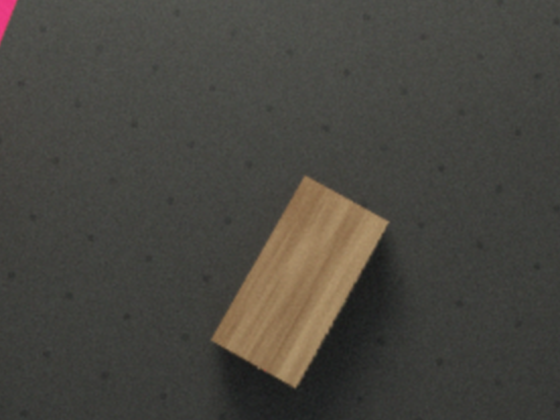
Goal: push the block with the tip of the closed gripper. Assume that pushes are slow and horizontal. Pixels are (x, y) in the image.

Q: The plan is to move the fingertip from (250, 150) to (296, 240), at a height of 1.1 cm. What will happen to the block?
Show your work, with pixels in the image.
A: In the image, it goes mostly down.
The center of mass is at (300, 283).
The push's line passes right of the center of mass.
Pushing down, right of the center of mass, turns it clockwise.
Answer: It slides, and turns clockwise by about 25° (seen from above).
